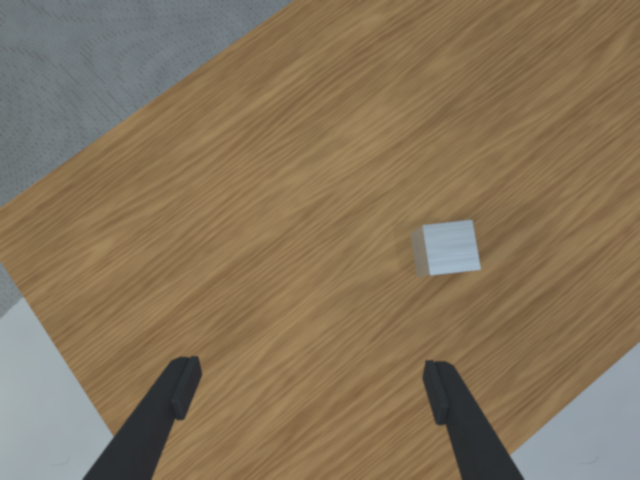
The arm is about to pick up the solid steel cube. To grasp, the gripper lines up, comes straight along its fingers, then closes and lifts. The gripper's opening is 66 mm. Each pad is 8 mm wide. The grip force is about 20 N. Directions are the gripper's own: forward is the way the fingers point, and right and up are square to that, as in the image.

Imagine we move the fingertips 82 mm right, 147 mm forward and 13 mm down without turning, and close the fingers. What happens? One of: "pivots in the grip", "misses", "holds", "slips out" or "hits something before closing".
holds

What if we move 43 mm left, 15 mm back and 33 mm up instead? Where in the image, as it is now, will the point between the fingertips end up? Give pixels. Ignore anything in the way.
(107, 304)

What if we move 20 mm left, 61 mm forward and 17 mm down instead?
(274, 292)

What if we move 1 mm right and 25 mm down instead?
(315, 421)

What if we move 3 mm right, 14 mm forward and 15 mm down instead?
(322, 367)
